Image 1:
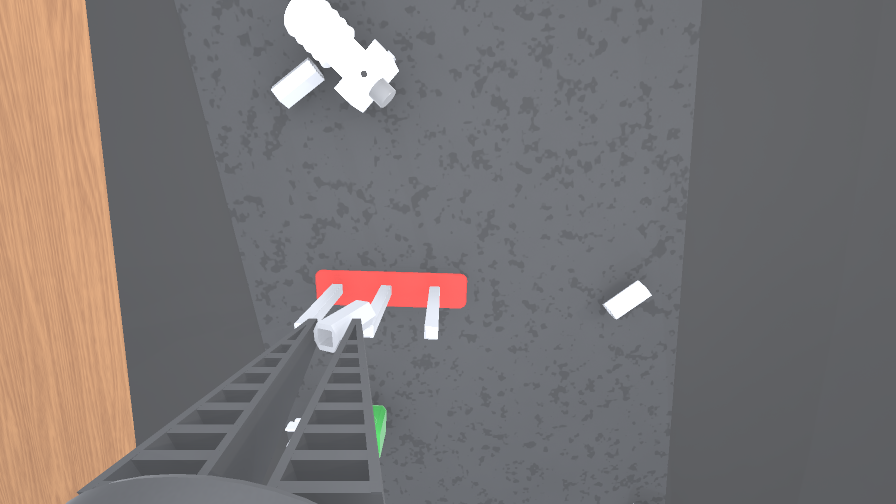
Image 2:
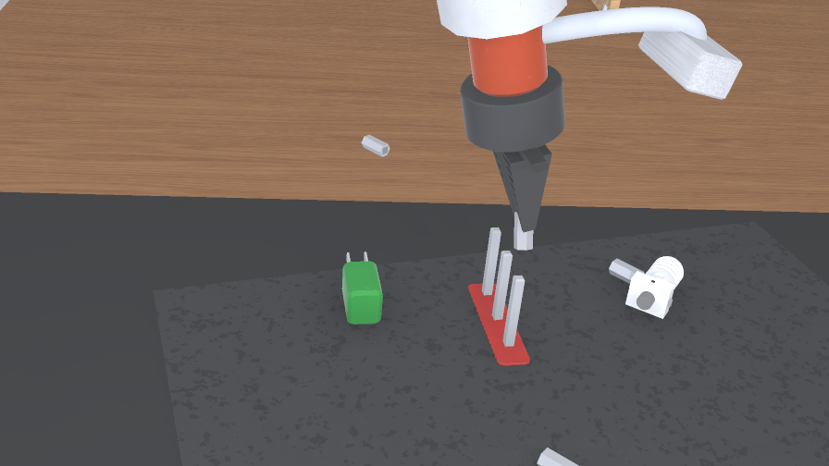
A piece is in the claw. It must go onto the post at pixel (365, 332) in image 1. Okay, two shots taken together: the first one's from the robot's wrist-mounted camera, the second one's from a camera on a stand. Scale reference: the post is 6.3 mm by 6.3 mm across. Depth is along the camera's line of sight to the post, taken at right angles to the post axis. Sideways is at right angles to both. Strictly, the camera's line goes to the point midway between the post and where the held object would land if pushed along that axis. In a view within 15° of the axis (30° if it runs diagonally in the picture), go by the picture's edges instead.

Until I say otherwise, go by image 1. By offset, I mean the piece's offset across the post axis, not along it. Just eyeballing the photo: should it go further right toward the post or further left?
It should go further right.
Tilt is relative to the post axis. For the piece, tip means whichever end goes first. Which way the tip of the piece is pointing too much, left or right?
It points too much to the right.
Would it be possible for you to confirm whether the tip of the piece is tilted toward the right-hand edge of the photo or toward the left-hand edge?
It is tilted toward the right-hand edge.
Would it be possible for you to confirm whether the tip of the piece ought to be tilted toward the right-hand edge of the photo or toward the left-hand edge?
It ought to be tilted toward the left-hand edge.
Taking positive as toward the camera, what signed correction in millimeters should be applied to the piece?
-10 mm
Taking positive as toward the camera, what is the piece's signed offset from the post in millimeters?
+10 mm
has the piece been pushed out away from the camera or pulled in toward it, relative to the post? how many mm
pulled in toward the camera, 10 mm
